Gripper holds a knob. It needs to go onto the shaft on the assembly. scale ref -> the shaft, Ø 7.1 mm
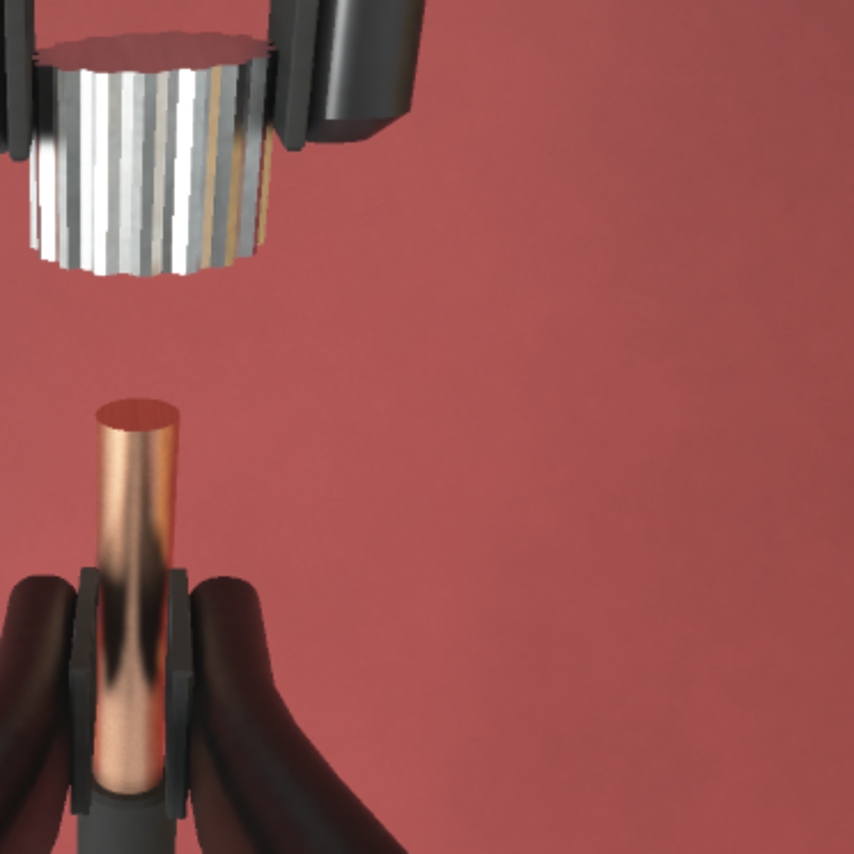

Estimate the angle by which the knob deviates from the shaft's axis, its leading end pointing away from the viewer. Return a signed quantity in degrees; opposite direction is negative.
0
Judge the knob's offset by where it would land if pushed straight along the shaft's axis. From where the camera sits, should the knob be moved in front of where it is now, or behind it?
in front
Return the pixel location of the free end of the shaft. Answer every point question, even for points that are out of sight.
[137, 414]
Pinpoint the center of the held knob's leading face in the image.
[146, 241]
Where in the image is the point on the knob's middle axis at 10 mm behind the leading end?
[150, 108]
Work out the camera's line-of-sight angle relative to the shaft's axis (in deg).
67
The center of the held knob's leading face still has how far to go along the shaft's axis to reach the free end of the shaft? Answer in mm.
13 mm
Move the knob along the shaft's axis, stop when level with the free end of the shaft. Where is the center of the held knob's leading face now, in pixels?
[142, 395]
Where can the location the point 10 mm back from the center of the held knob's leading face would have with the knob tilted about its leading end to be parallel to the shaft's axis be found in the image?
[150, 108]
